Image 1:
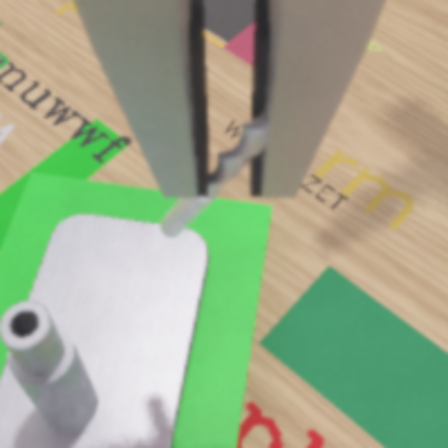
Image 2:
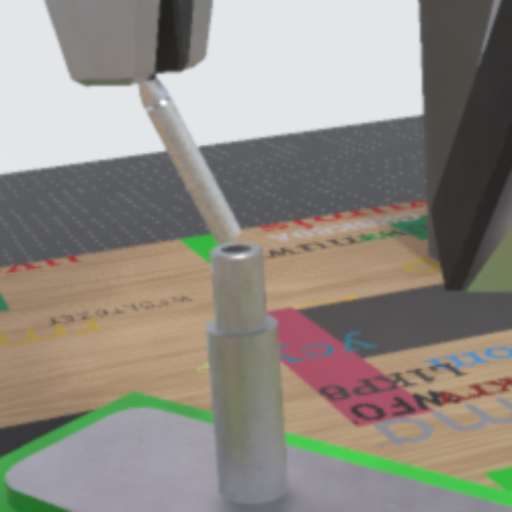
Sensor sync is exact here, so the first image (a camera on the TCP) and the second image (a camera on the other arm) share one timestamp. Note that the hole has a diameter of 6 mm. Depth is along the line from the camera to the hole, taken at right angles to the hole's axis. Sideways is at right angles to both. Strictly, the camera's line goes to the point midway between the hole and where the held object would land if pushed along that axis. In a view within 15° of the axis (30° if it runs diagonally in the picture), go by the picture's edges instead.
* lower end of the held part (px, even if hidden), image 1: (170, 227)
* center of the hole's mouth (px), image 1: (24, 323)
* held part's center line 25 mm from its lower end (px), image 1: (204, 190)
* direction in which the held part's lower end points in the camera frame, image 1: [-0.30, 0.34, 0.89]
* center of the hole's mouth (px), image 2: (236, 249)
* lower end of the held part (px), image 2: (229, 237)
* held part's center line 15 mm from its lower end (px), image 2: (189, 162)
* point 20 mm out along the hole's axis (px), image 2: (228, 149)
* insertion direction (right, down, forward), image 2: [0.09, 0.97, 0.24]
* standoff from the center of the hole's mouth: 11 mm
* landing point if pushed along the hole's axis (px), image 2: (234, 302)
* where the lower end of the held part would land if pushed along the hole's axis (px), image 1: (174, 254)
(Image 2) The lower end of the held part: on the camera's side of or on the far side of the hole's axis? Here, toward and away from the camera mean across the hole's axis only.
camera's side
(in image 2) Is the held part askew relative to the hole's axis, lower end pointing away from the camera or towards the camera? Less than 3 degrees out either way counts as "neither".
away
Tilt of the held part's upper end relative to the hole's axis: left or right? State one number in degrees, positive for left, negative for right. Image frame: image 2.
22
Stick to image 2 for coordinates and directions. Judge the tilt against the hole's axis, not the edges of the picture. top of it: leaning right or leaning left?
left
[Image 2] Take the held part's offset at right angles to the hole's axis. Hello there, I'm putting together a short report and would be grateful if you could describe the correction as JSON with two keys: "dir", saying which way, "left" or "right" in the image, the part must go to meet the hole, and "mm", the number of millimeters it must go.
{"dir": "right", "mm": 1}
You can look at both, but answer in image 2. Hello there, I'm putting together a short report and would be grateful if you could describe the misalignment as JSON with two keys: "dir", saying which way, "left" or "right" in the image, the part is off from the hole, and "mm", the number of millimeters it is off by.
{"dir": "left", "mm": 1}
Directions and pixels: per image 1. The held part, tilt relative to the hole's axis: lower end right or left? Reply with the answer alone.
left
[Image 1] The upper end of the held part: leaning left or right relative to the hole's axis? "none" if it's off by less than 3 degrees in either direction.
right
